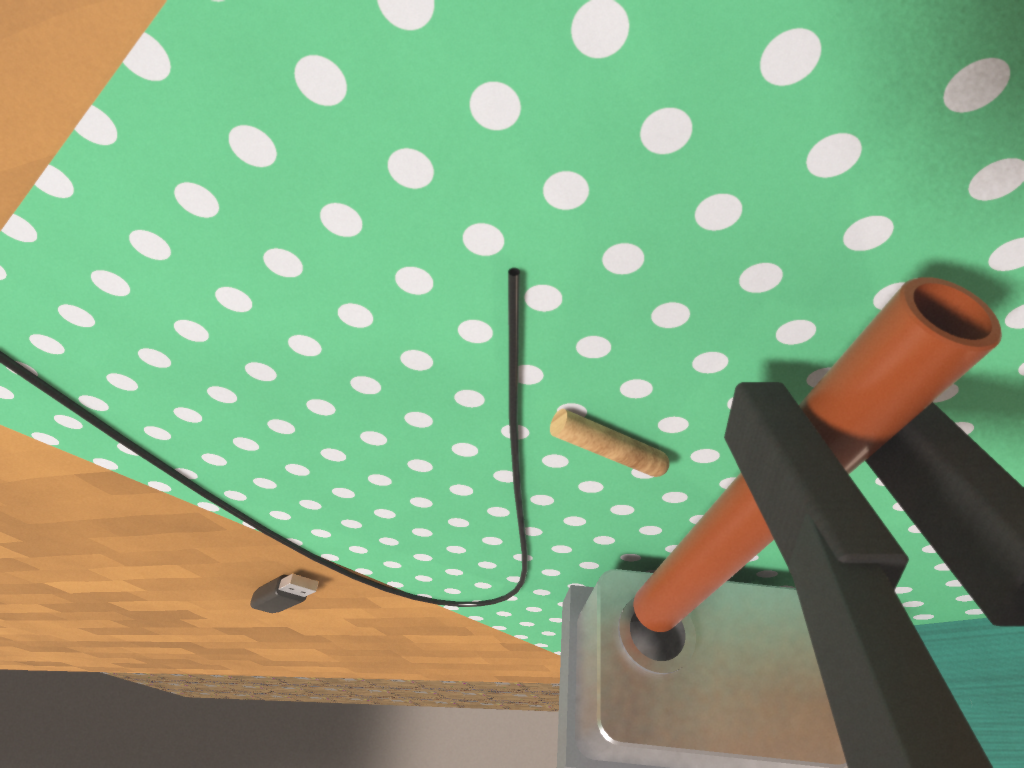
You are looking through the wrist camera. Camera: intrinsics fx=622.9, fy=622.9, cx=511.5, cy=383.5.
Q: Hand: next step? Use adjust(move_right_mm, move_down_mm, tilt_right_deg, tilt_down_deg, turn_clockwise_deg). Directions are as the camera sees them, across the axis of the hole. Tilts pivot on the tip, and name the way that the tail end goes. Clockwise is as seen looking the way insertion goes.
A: adjust(0.9, 5.8, -4, 2, 0)
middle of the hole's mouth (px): (657, 631)
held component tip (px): (656, 607)
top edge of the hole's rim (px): (653, 602)
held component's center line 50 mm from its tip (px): (720, 543)
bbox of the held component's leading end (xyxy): [633, 584, 679, 632]
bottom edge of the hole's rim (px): (661, 661)
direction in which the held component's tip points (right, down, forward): [-0.14, 0.60, 0.78]
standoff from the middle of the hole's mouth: 5 mm
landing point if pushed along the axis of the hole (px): (652, 612)
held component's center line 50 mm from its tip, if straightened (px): (708, 548)
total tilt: 4 degrees
